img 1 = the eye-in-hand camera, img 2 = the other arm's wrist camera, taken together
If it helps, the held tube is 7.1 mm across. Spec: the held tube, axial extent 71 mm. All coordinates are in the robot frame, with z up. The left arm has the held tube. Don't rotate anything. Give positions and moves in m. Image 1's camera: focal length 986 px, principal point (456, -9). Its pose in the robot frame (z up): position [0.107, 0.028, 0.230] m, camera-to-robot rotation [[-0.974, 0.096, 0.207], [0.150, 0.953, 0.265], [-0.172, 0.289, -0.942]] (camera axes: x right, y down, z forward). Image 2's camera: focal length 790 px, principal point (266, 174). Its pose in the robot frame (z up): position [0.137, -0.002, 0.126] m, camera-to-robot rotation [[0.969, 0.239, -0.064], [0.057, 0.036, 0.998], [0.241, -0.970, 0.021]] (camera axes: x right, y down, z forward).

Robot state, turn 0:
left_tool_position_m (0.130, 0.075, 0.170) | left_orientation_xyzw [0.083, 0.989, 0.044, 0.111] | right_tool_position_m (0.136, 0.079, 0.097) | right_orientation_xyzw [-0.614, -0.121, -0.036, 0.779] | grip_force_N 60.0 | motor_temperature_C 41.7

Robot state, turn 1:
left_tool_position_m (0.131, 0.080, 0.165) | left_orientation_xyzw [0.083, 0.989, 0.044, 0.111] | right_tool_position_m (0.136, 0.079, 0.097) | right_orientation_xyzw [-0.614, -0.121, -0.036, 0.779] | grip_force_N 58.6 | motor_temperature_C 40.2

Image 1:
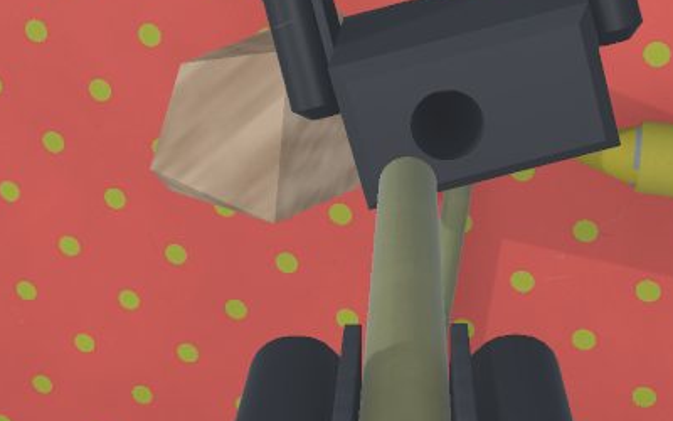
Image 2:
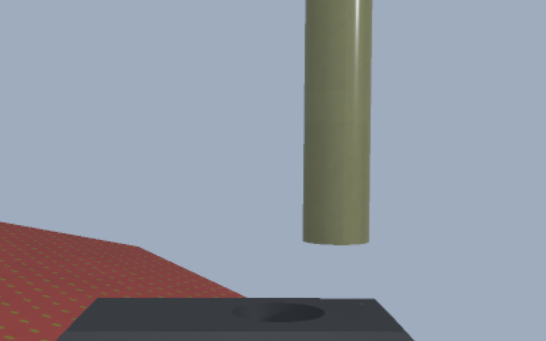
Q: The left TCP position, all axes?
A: (0.131, 0.080, 0.165)
